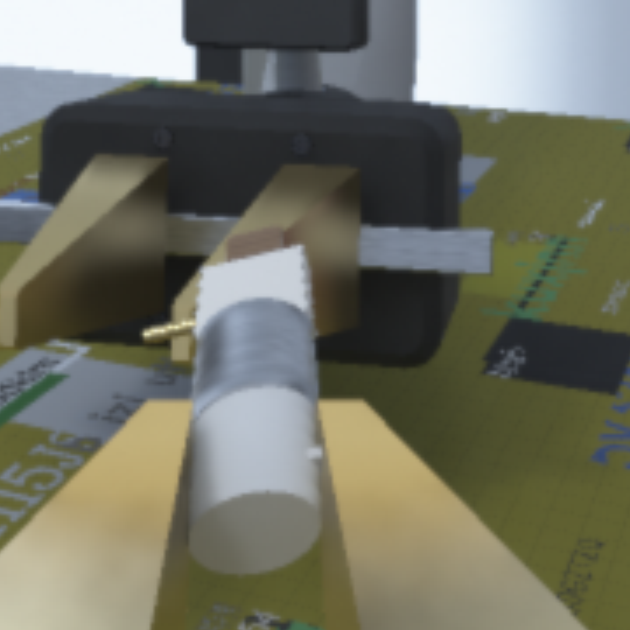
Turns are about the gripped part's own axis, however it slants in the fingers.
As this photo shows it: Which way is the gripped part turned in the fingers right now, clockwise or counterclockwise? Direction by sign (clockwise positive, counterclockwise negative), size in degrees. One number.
-13.7
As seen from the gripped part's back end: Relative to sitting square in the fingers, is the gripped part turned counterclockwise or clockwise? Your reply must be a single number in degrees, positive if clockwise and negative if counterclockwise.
-13.7
